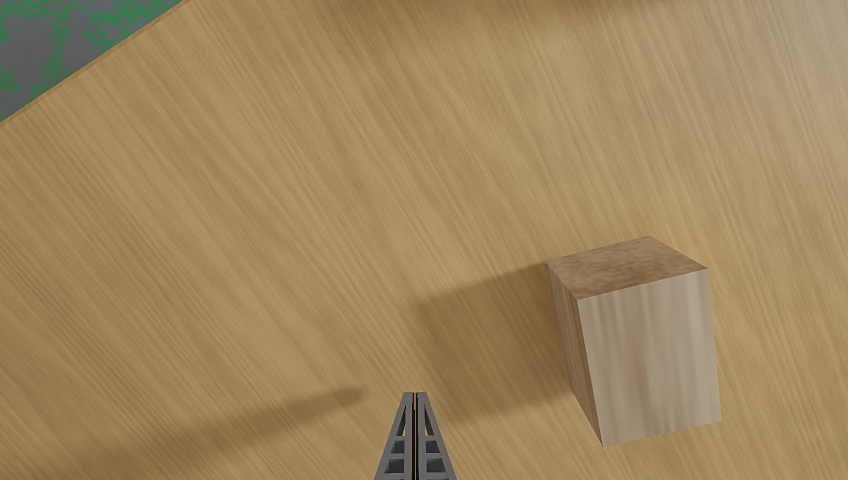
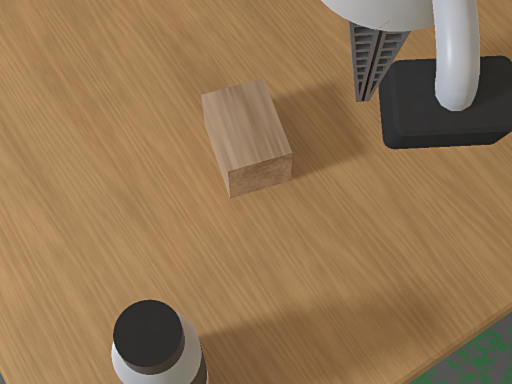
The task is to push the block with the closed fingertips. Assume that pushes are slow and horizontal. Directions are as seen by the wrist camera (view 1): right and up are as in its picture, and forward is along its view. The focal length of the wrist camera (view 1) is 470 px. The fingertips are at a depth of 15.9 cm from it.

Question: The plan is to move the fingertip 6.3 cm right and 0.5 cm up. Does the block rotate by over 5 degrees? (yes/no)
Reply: yes

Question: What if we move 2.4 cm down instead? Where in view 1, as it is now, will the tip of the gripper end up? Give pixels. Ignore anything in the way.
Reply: [415, 470]
